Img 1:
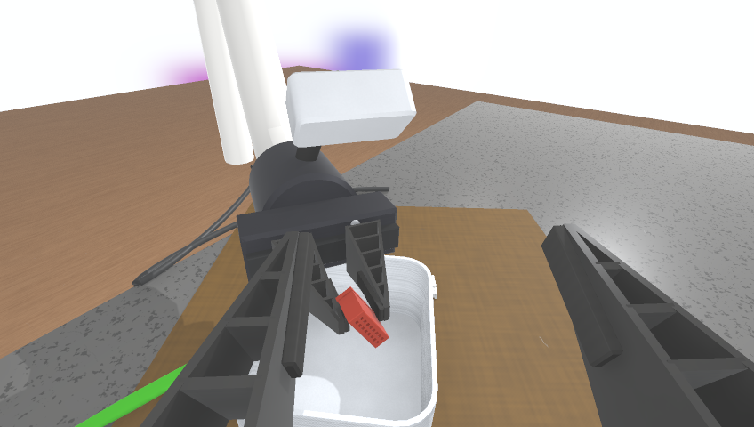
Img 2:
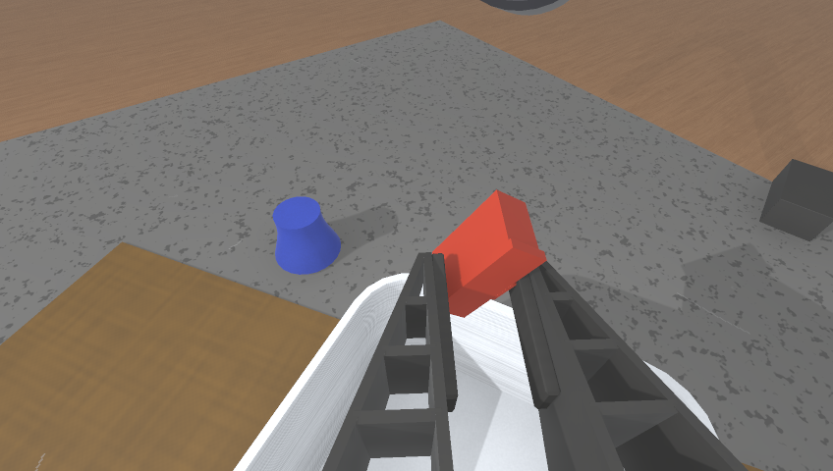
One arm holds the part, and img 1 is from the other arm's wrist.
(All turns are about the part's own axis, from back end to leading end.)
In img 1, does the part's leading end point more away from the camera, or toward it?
Toward
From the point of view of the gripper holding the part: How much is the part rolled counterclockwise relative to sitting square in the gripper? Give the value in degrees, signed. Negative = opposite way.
-31
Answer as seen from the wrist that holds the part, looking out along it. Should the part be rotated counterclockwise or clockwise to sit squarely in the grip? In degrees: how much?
Counterclockwise, 31°
